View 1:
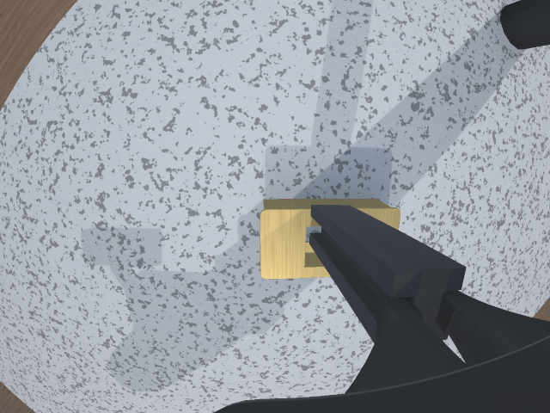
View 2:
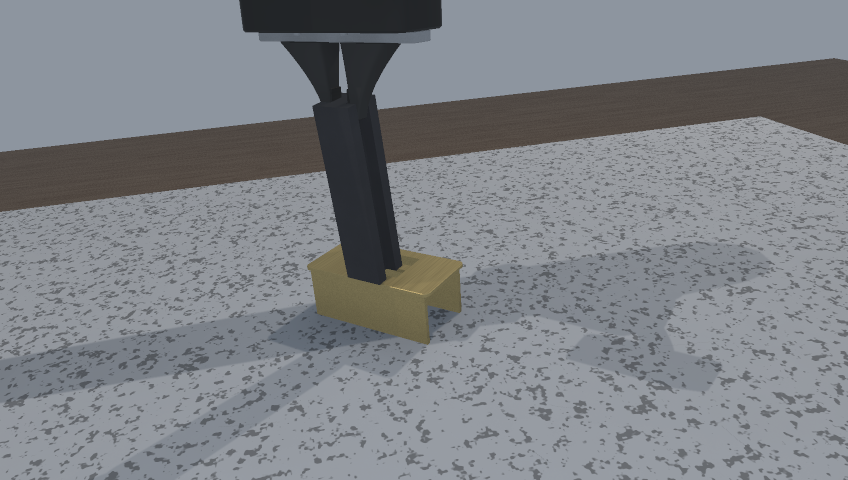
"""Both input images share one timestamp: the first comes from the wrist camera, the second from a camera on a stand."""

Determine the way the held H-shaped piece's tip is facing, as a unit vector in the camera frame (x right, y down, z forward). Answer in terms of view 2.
[0.12, 0.88, 0.47]

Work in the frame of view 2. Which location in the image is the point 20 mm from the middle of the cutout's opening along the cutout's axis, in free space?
(387, 238)

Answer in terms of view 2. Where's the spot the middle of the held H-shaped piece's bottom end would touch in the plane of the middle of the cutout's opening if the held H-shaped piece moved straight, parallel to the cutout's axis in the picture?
(375, 274)

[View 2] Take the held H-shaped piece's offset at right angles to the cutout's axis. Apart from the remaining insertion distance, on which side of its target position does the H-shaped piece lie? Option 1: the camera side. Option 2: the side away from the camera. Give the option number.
1

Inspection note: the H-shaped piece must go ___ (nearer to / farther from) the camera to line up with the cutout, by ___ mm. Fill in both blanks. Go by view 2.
Farther from, 13.6 mm

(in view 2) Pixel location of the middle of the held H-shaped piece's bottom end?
(375, 271)

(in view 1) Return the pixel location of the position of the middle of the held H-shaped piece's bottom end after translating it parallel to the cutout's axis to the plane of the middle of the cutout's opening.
(328, 223)

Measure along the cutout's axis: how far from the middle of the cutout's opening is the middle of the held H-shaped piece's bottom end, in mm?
2.5 mm

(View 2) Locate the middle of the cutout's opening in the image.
(390, 264)

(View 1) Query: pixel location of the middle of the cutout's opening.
(326, 246)

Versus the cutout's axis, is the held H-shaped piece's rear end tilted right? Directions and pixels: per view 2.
no

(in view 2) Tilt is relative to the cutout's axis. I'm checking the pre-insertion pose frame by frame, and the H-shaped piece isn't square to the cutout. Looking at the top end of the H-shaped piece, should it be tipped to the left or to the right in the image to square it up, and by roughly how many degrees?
To the right, about 3.5°

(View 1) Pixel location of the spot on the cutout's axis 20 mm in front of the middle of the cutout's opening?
(333, 258)

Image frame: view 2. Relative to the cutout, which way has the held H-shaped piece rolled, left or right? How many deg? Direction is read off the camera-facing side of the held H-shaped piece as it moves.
left, 1.4 degrees

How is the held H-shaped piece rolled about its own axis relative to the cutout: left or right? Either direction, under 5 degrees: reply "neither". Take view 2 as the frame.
neither

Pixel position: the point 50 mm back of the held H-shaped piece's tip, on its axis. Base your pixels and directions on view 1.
(354, 246)

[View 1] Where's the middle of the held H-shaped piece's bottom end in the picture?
(329, 224)

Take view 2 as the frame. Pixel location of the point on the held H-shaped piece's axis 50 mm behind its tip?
(363, 205)

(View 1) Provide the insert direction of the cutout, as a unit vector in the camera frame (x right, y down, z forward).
[-0.04, -0.26, 0.96]

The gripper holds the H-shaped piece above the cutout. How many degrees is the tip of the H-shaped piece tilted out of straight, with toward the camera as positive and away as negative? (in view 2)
-3.3°

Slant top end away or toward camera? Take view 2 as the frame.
away

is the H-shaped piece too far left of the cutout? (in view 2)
yes
